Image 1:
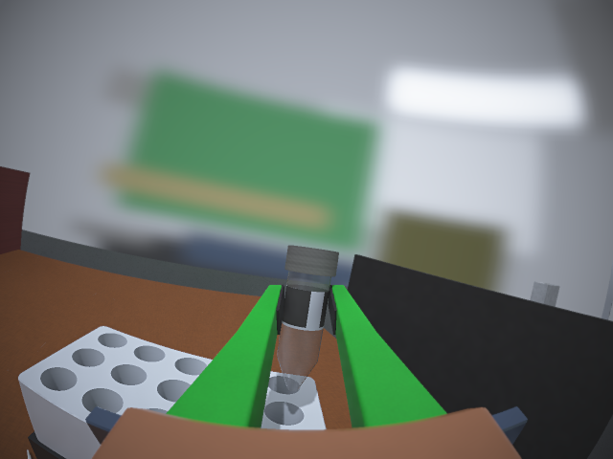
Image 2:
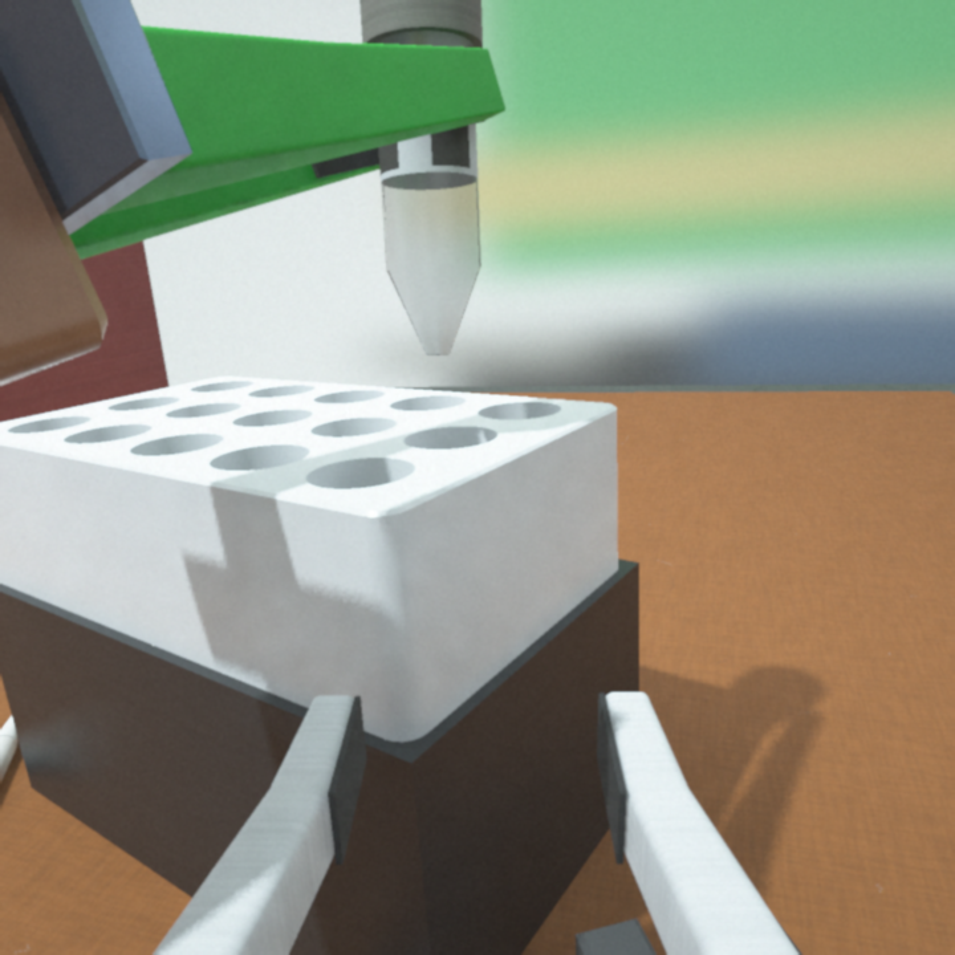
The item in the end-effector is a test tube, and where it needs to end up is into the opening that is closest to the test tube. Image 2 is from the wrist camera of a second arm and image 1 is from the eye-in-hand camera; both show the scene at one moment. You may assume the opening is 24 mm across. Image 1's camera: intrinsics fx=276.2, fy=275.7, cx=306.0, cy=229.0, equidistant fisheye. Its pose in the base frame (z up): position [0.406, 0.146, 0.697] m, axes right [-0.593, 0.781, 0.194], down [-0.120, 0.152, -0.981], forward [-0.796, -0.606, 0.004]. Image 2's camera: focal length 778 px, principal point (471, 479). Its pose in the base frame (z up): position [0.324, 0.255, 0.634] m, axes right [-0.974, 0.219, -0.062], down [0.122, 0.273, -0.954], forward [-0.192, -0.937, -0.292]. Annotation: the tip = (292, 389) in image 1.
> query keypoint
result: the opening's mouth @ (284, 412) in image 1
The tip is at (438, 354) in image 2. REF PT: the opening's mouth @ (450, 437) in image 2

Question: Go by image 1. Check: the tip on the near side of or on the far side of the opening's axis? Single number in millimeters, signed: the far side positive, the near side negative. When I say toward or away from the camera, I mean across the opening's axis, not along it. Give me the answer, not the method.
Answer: -4

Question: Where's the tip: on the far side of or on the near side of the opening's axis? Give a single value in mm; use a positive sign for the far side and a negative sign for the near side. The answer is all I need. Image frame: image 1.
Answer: -4

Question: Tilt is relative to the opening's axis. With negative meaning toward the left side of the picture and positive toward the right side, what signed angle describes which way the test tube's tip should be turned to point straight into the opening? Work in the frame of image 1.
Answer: -3°

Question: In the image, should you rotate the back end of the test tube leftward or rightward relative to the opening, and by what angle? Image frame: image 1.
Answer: Rightward, 3°

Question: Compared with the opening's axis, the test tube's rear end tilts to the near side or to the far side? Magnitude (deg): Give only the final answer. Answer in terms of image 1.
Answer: 5° to the far side
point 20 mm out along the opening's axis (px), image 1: (290, 387)
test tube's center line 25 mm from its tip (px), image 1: (298, 349)
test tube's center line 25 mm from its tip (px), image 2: (432, 246)
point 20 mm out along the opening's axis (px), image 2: (444, 357)
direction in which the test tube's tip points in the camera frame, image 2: [0.04, 0.98, 0.19]
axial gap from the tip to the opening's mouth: 21 mm
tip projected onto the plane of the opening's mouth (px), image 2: (444, 441)
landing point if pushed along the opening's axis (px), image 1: (286, 416)
